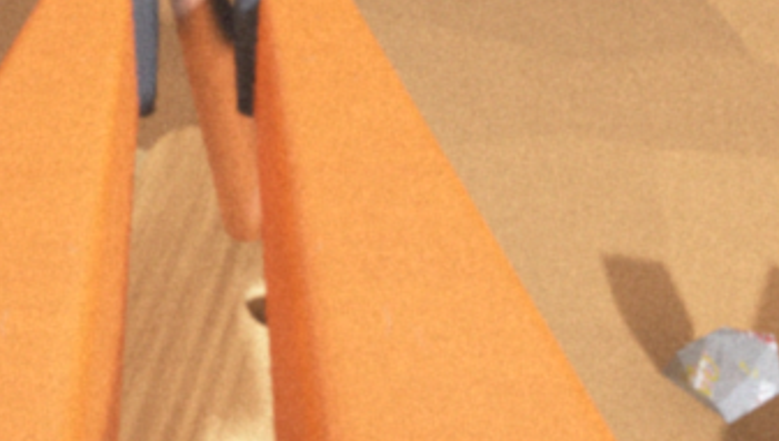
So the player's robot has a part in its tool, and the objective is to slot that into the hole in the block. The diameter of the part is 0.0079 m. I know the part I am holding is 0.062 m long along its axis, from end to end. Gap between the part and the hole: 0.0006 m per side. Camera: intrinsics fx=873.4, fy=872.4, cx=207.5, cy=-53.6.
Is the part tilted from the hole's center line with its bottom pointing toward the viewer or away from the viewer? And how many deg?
Away, 4 degrees
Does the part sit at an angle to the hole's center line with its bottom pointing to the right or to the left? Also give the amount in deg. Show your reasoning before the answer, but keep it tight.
Bottom at (247, 221)
30 mm back along its center line: (220, 93)
If it were straight, that would be at (274, 92)
The difference has a component of 52.1 px to the left
At about 7.03 px/mm, that's 52.1 / 7.03 = 7.4 mm
Its top leans asin(7.4 / 30) = 14° that way, so its bottom points to the right
Answer: Right, 14 degrees
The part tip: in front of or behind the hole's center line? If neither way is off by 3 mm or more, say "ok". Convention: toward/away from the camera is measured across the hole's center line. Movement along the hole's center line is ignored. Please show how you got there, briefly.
Bottom at (247, 221), hole at (273, 302)
Gap along the axis ≈ 7.3 mm
Pushed straight in, it lands at (241, 248)
Its miss has a component of 43.5 px away from the viewer
Scale that way ≈ 5.36 px/mm
Offset = 43.5 / 5.36 = 8.1 mm
Answer: Behind
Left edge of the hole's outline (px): (245, 294)
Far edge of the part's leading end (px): (252, 201)
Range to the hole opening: 15.0 cm
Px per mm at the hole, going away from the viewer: 5.6
